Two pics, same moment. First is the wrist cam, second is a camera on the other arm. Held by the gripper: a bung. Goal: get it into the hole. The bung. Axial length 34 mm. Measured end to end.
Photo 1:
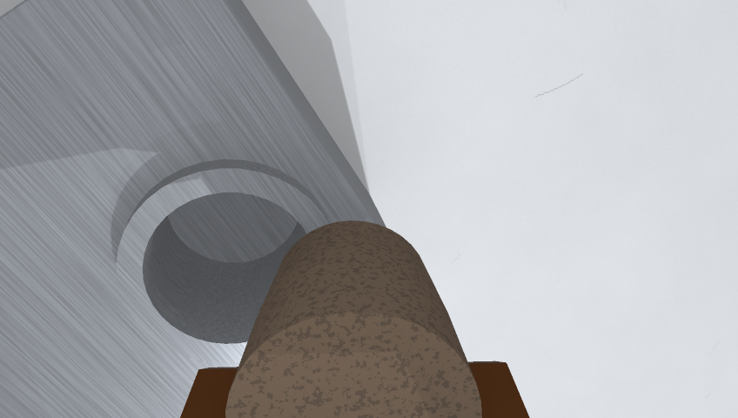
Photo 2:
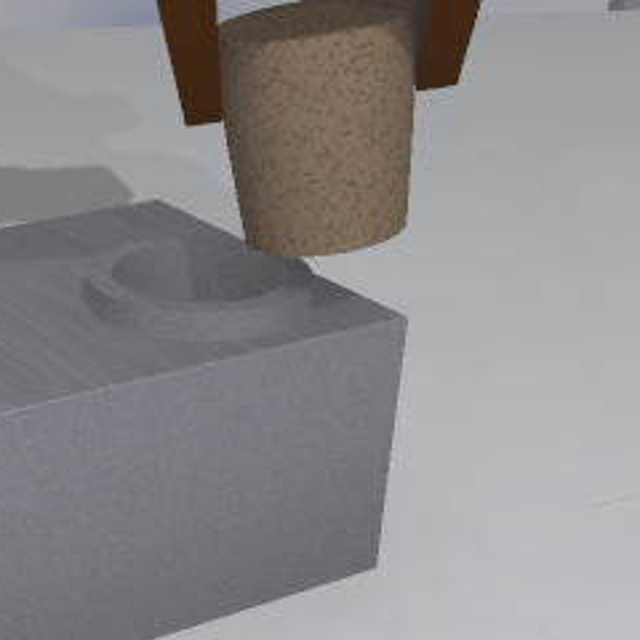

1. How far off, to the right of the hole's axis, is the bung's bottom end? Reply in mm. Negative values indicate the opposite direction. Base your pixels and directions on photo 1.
21

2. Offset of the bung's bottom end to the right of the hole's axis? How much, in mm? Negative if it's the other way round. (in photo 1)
21

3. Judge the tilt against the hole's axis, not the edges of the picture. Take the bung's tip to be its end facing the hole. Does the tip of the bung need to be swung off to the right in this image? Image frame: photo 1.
No.

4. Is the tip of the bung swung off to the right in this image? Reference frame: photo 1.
Yes.

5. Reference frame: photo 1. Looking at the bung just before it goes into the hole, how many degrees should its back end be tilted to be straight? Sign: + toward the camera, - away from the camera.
-1.7°
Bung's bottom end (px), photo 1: (352,291)
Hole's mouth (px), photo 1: (231,271)
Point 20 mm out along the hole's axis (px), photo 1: (228,332)
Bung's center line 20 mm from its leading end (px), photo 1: (353,357)
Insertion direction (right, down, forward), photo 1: [-0.18, -0.37, 0.91]
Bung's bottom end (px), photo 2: (324,230)
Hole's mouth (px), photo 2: (199,271)
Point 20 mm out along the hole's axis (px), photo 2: (204,156)
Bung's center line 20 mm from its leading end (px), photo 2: (317,110)
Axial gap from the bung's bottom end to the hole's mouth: 8 mm
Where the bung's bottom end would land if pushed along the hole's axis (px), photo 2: (320,275)
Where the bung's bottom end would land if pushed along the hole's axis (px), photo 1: (345,270)

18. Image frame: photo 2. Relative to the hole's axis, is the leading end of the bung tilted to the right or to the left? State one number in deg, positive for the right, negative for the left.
8.5
